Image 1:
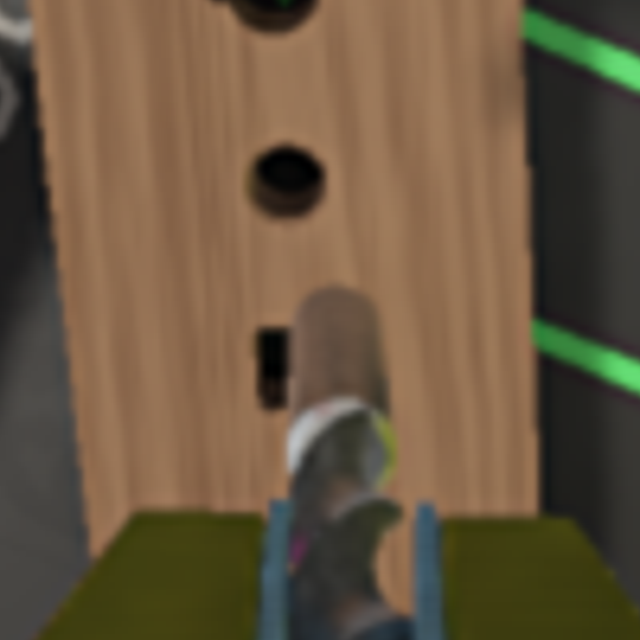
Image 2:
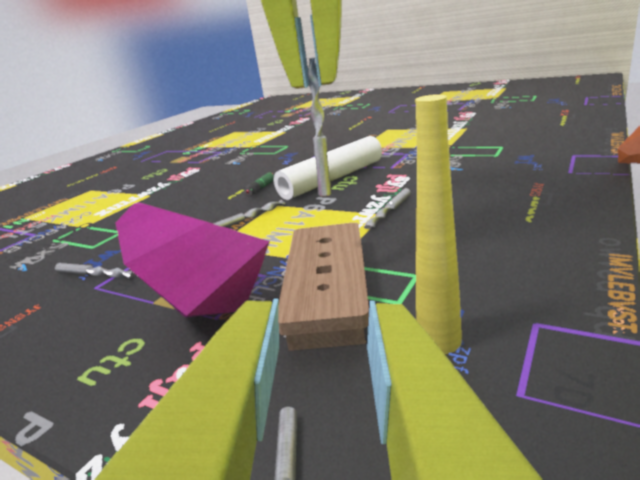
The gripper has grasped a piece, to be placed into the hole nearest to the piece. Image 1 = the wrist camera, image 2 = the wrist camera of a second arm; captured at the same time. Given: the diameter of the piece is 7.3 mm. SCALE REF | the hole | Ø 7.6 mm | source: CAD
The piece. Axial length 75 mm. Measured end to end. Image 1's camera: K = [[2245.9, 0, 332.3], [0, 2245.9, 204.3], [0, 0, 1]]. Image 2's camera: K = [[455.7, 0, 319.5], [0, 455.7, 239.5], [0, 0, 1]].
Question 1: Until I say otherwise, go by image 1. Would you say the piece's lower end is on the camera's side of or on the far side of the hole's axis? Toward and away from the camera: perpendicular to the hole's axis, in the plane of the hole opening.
camera's side

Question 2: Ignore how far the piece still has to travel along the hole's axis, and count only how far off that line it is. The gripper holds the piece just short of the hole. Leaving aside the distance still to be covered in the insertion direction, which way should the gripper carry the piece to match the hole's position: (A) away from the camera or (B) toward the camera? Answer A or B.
A

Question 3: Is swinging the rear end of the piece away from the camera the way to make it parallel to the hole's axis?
yes

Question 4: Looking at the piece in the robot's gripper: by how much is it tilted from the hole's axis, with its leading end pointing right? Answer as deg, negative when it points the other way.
-0.9

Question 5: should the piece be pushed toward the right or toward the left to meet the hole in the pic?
toward the left
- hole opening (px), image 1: (287, 183)
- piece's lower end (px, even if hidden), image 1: (336, 327)
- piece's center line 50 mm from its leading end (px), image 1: (346, 543)
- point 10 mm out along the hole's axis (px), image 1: (283, 220)
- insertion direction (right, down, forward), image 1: [0.02, -0.34, 0.94]
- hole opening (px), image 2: (324, 254)
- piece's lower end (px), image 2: (325, 195)
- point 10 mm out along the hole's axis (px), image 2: (322, 239)
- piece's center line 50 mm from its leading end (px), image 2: (316, 105)
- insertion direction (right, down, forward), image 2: [0.14, 0.89, 0.43]
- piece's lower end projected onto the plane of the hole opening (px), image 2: (333, 252)
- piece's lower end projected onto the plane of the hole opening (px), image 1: (342, 173)

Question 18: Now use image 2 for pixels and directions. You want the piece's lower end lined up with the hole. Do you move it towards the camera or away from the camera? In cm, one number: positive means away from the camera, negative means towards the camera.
0.0
